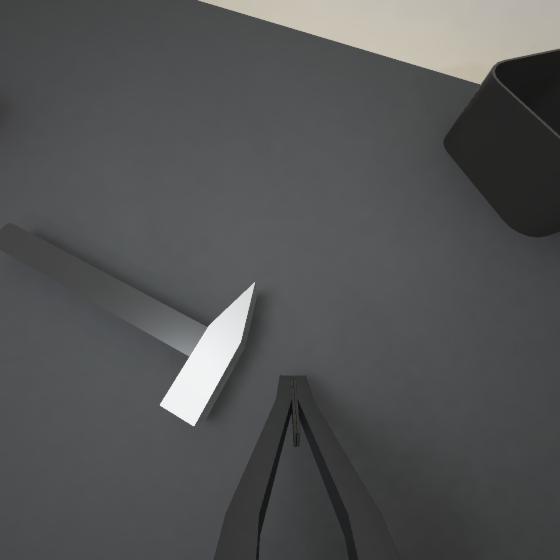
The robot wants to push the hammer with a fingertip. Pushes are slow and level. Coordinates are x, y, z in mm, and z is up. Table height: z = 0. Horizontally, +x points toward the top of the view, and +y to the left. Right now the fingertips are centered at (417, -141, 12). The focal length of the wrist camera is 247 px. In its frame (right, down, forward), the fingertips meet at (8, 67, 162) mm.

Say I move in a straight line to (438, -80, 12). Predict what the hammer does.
It slides along with almost no turn.

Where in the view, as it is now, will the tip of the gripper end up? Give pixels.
(202, 348)

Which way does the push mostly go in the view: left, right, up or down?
left

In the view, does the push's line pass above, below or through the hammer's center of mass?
Through it
